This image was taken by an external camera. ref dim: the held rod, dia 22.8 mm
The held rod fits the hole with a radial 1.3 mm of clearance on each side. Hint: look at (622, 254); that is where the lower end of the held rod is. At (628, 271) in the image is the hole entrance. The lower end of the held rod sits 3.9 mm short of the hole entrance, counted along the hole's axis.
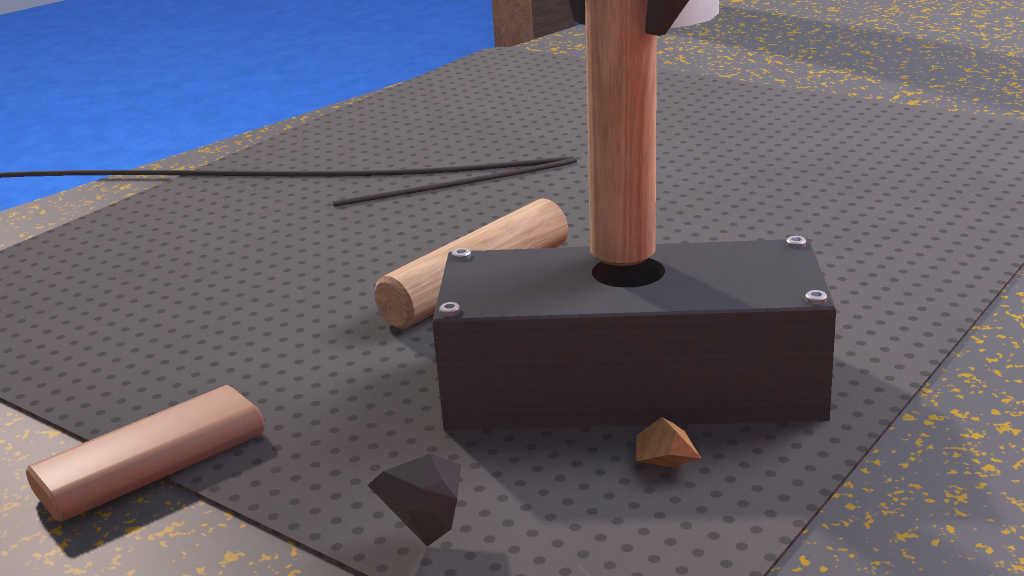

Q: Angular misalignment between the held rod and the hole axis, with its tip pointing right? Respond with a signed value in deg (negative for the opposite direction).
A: -1
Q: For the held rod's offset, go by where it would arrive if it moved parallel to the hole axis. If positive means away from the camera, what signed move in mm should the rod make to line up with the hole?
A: -5.5 mm
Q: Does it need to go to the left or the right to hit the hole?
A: right
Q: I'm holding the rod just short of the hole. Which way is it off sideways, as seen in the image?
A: Left.
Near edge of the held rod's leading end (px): (623, 265)
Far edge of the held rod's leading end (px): (622, 243)
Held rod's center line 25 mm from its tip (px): (622, 188)
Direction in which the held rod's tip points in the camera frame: [0.05, 0.90, 0.44]
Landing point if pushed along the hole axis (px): (623, 264)
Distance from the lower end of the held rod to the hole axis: 5.8 mm
